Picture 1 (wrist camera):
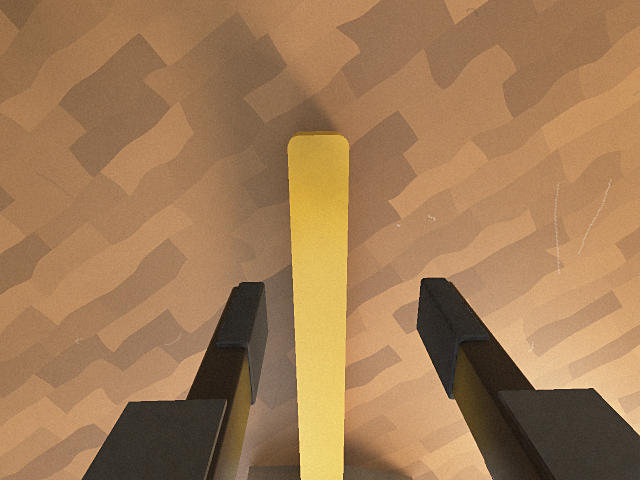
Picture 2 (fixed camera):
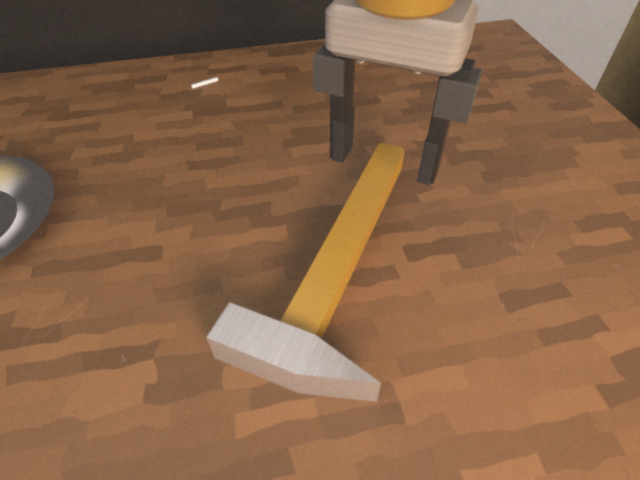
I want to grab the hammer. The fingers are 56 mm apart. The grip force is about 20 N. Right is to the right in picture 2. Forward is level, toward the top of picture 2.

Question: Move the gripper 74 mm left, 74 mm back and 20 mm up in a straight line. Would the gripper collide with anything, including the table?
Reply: No.
